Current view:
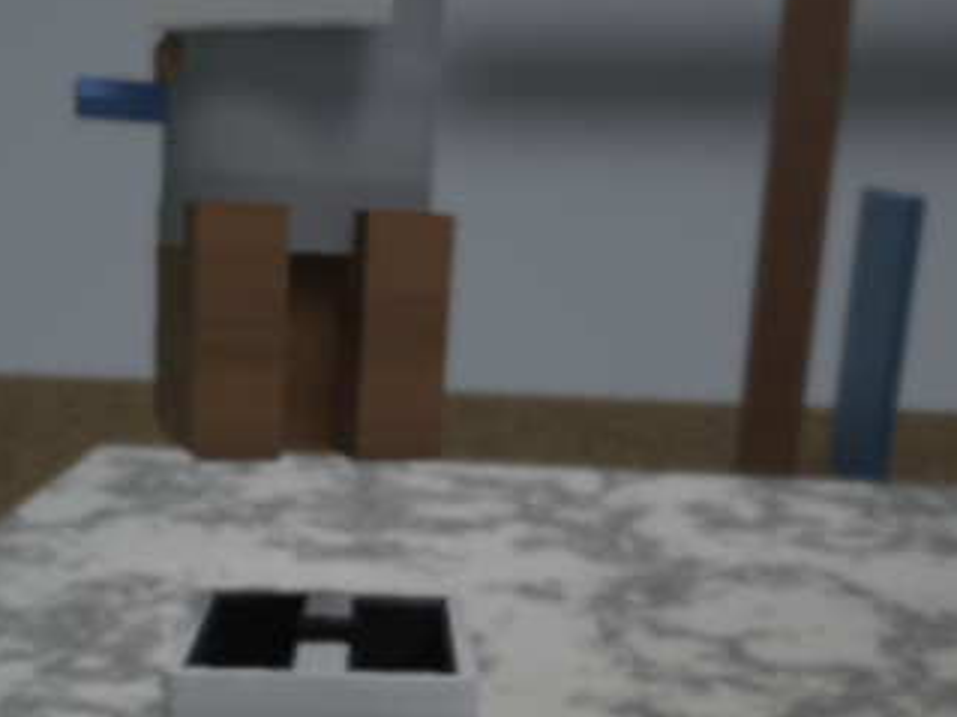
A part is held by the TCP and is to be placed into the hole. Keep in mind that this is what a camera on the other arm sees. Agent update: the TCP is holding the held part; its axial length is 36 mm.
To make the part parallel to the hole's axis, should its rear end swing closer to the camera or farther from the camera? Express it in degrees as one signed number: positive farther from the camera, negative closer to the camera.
-0.9
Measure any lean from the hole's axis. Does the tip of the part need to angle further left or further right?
Further right
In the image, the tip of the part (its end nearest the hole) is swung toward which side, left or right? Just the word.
left
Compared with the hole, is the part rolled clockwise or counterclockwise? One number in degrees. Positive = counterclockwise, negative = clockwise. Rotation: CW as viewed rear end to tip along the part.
17.9
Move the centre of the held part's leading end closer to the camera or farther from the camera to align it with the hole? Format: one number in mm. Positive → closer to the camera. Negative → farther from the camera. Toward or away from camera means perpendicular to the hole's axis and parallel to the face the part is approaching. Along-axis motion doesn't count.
0.4
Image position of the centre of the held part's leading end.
(287, 443)
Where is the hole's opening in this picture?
(325, 629)
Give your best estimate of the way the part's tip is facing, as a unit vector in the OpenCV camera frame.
[-0.05, 0.98, 0.21]
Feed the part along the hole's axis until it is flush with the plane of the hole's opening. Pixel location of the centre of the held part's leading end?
(286, 627)
